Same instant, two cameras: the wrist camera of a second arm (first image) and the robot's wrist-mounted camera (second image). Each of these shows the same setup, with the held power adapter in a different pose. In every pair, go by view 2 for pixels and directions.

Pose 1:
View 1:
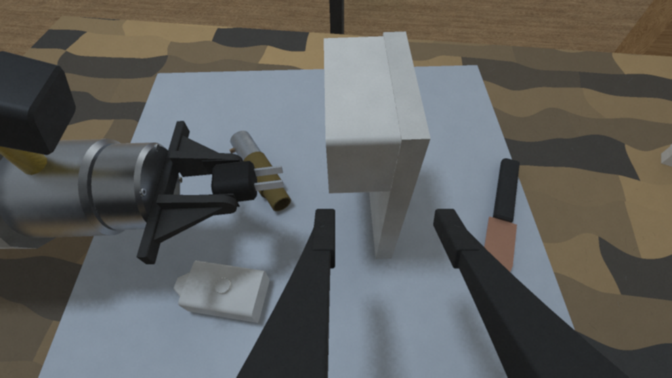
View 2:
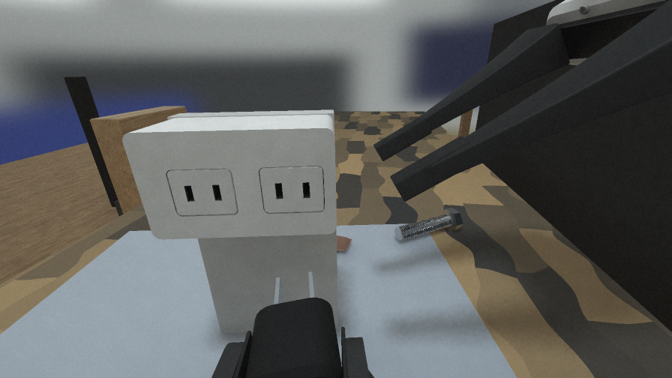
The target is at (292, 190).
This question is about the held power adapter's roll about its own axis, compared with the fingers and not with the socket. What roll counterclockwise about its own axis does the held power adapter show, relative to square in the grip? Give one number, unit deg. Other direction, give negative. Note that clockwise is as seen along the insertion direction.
5.0
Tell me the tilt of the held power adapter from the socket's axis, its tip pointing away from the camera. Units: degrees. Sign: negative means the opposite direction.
1.7
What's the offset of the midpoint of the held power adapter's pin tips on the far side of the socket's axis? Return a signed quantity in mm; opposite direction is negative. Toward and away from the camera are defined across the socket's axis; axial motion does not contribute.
24
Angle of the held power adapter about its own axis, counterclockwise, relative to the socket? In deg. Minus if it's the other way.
5.0
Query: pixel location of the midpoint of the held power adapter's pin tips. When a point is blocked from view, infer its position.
(295, 280)

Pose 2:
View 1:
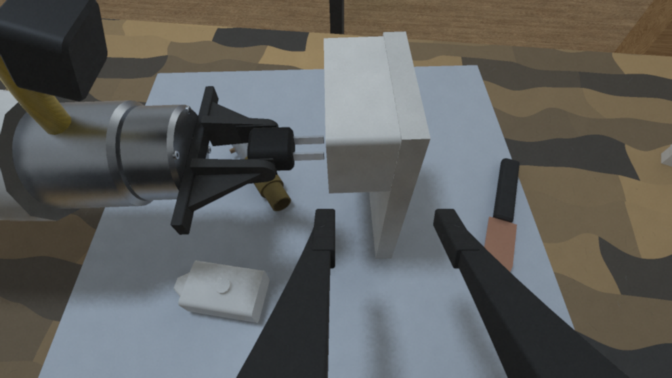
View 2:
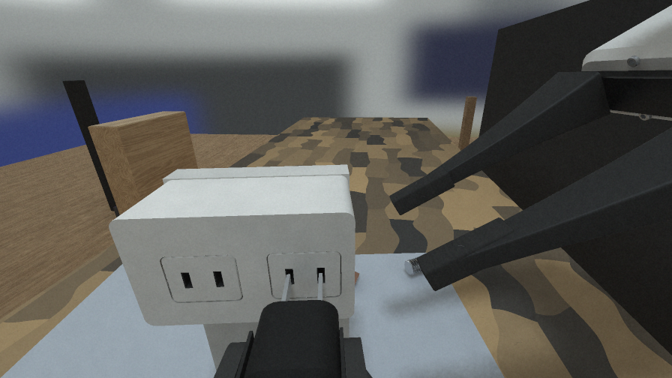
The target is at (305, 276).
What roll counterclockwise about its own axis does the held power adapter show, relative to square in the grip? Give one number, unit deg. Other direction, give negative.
0.0
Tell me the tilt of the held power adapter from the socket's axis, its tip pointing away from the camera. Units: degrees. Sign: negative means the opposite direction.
0.0
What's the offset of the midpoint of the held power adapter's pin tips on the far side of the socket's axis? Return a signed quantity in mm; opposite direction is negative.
0
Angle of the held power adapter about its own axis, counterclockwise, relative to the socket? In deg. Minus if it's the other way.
0.0
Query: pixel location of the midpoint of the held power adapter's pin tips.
(305, 279)

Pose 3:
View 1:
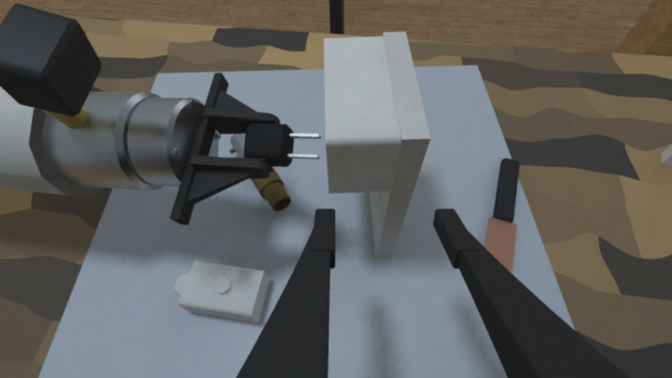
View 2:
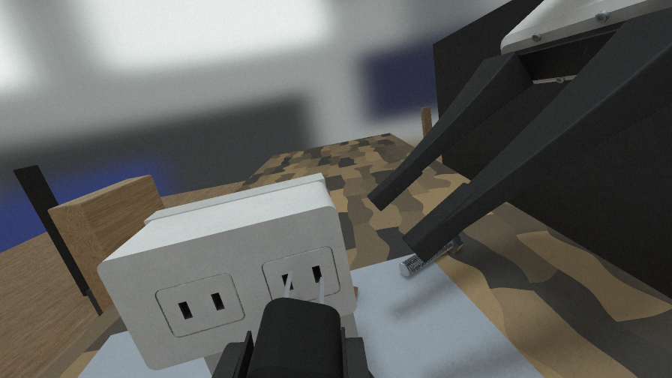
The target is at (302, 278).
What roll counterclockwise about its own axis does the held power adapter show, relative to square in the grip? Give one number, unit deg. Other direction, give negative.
-16.8
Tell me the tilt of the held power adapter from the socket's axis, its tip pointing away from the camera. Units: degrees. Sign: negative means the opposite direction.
-6.9
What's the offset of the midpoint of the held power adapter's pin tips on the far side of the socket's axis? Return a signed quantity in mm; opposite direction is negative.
-2
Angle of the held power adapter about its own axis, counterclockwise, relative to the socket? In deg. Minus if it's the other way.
-26.2
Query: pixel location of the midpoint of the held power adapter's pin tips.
(305, 279)
